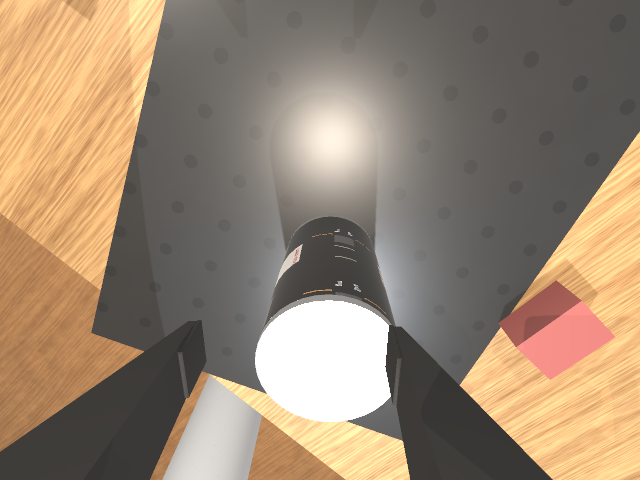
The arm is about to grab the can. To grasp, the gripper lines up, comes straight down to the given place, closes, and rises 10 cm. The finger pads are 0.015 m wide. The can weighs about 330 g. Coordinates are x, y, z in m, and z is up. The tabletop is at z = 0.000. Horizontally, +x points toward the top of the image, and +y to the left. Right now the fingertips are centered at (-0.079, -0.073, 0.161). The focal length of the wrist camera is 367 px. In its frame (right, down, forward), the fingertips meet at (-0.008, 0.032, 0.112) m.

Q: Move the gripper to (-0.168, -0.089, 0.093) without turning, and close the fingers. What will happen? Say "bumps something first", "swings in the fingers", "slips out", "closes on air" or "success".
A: closes on air

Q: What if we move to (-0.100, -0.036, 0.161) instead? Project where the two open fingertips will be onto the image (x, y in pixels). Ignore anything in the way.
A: (100, 391) and (268, 396)

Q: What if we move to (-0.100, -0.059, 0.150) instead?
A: (181, 369) and (337, 374)
